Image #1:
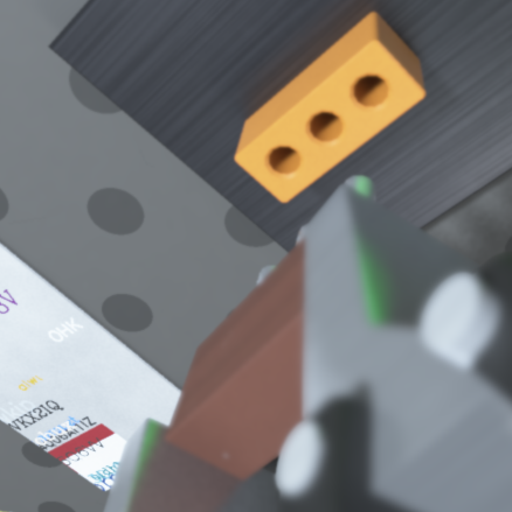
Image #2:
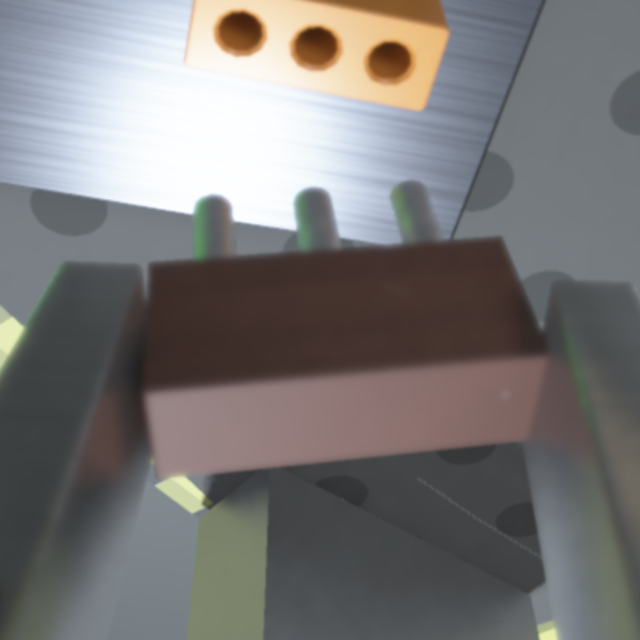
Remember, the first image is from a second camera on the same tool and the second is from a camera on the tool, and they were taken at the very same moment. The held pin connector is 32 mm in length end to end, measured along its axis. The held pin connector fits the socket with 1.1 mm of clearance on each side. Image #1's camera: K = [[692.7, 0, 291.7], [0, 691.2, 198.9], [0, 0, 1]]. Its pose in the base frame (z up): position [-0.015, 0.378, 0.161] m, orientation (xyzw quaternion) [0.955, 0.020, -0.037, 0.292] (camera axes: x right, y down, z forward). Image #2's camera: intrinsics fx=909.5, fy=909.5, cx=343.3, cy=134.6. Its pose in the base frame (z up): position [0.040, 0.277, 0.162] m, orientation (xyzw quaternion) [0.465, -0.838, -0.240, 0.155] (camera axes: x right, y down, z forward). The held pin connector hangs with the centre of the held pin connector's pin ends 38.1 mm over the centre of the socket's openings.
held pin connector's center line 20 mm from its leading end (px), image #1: (292, 330)
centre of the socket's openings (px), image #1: (326, 128)
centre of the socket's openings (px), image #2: (316, 48)

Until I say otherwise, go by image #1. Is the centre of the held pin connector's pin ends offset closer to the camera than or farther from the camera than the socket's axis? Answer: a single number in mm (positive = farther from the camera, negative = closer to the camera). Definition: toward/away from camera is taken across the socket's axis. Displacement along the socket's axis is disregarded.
-1.3
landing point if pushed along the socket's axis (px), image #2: (310, 53)
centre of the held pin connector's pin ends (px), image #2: (312, 201)
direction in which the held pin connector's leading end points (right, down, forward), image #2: [-0.14, -0.58, 0.80]
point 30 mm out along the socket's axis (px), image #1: (318, 212)
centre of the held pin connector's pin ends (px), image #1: (314, 235)

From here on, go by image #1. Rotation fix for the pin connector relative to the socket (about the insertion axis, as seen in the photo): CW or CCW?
CW
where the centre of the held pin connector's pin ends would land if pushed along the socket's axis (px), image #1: (324, 122)

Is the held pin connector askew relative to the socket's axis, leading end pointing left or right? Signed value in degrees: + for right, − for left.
5

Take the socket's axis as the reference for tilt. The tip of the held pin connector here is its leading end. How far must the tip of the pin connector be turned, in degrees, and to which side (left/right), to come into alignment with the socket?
5 degrees, left
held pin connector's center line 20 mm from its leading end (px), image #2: (333, 323)

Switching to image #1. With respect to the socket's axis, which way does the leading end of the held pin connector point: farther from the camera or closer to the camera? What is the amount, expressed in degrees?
4 deg closer

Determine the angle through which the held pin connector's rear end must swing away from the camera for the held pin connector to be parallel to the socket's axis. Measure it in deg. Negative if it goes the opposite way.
-4
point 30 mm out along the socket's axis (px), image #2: (318, 157)

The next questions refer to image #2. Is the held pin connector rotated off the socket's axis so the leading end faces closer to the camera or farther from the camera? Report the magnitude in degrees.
2 deg closer

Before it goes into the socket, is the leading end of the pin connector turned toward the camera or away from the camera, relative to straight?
toward
